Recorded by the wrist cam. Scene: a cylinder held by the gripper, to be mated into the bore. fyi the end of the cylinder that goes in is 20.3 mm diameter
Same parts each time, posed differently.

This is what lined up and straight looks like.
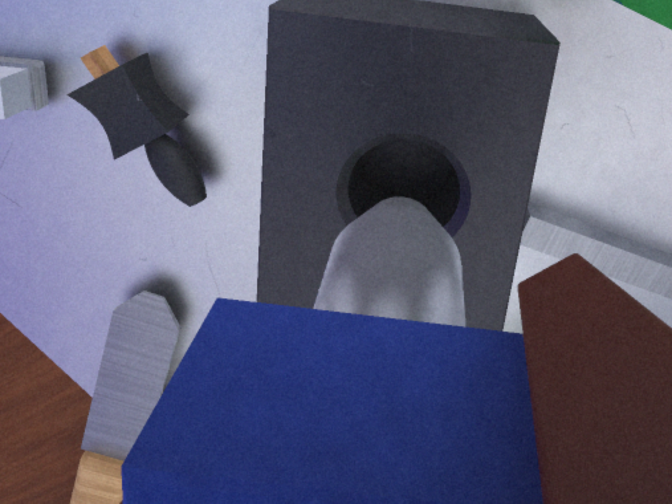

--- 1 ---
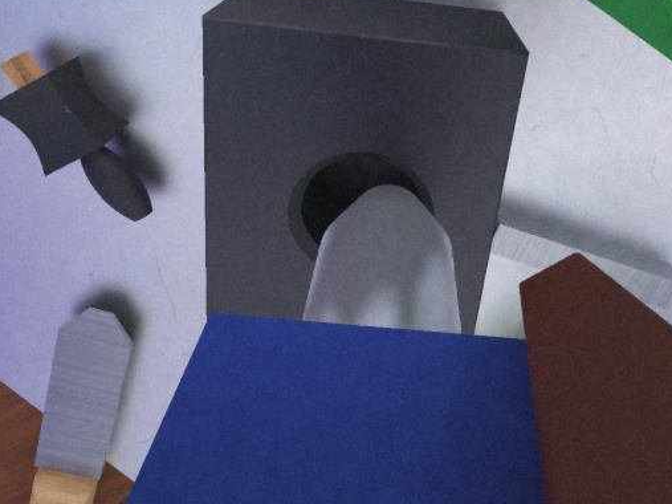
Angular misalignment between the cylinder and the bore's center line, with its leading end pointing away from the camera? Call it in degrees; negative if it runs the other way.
0.0
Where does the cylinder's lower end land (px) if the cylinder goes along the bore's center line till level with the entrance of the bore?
(389, 206)

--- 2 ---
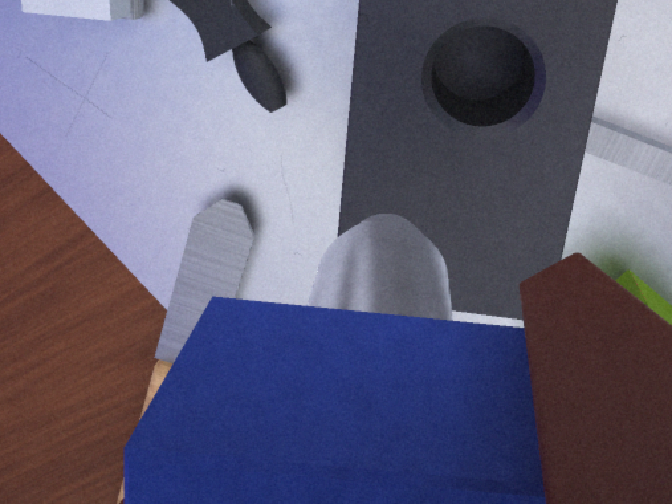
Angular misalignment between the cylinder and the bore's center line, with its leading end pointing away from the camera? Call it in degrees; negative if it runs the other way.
+2.3
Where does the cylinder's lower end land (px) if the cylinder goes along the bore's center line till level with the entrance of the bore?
(398, 178)

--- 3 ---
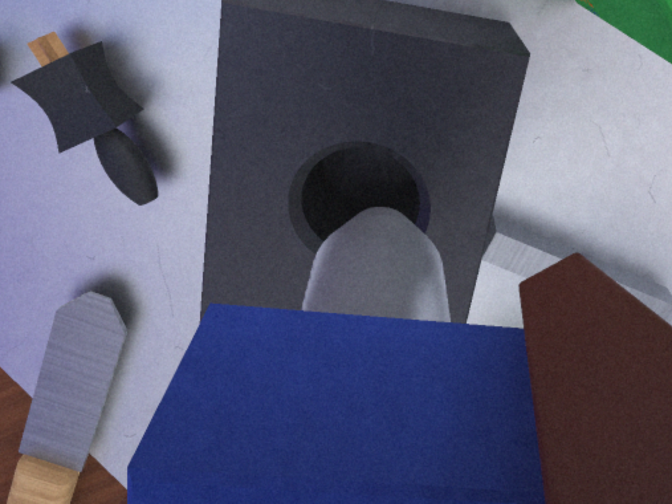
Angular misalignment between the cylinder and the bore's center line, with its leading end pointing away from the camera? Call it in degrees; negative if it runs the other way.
+2.7
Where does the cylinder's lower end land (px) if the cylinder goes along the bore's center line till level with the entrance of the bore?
(382, 222)

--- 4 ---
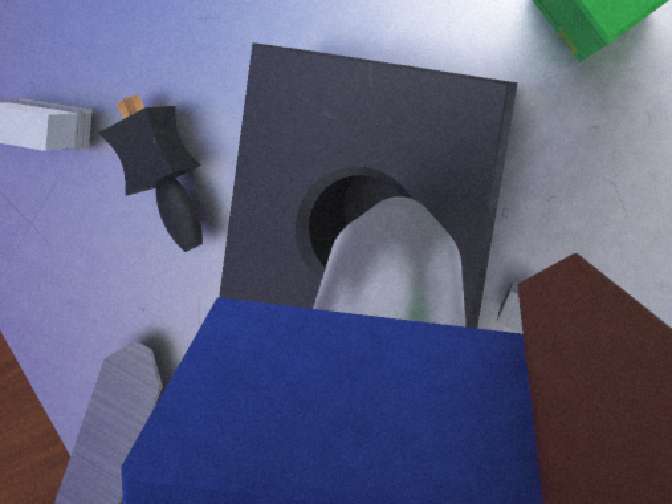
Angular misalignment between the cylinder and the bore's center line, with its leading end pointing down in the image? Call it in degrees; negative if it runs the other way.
-15.9
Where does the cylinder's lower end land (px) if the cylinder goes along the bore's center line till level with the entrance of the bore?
(412, 215)

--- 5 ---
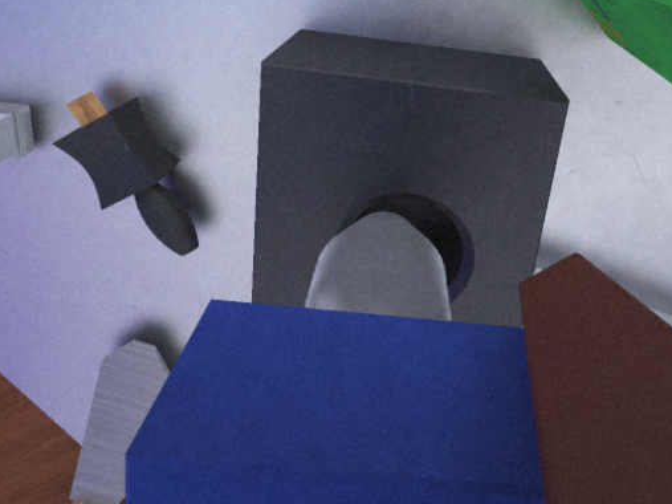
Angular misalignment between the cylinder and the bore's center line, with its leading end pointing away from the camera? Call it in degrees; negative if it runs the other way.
+3.4
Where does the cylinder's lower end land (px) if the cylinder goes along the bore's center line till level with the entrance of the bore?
(384, 233)
